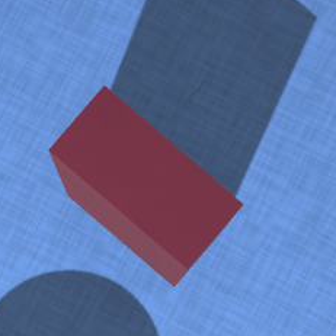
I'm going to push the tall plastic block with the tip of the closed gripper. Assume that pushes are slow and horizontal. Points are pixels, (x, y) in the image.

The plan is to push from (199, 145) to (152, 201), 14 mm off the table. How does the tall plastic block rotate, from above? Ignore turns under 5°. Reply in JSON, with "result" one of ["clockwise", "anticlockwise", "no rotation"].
{"result": "no rotation"}
